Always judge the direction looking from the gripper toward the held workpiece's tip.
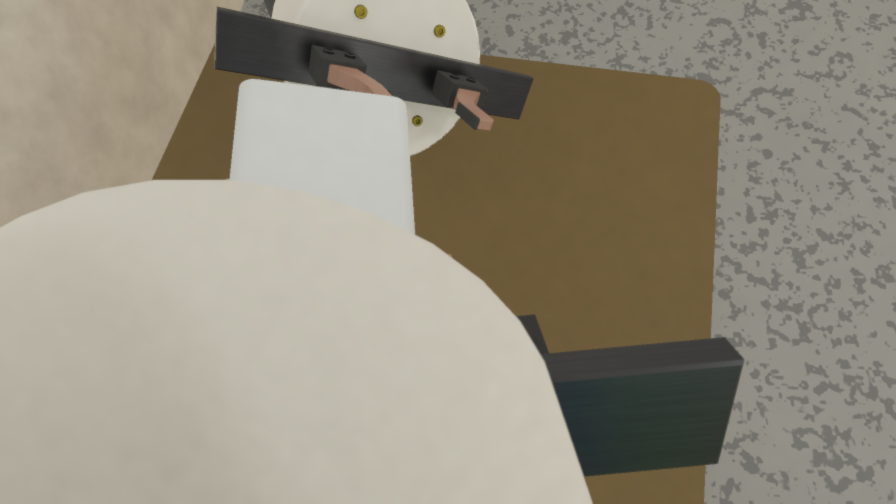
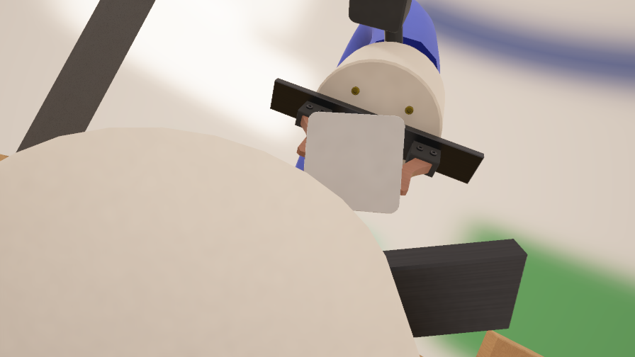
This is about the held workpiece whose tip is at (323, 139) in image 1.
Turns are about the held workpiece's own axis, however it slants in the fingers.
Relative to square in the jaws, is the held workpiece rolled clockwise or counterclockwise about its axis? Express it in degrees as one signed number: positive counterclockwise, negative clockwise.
-17
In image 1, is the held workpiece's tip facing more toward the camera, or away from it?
Away
